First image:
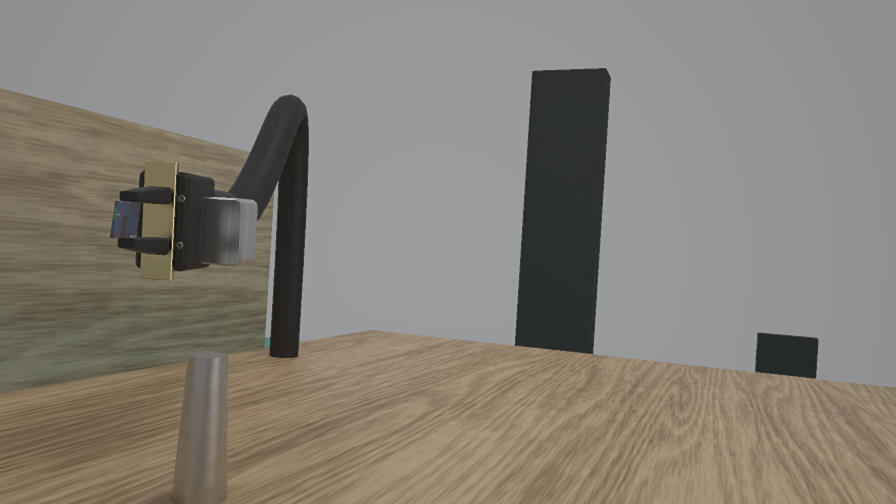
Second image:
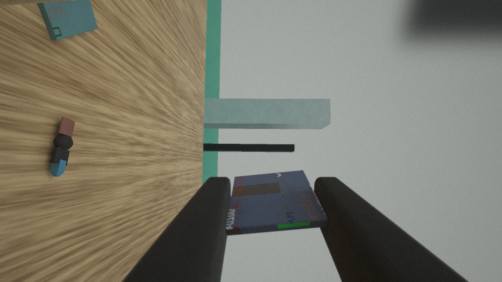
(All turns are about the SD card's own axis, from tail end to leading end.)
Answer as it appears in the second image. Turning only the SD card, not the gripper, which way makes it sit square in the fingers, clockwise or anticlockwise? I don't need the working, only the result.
Clockwise
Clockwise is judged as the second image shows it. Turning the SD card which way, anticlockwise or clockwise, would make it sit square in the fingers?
Clockwise
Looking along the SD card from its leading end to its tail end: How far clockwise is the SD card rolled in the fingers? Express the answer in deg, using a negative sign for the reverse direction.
6
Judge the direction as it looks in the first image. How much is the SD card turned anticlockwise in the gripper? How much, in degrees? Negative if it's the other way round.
-6
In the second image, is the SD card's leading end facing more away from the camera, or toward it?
Away
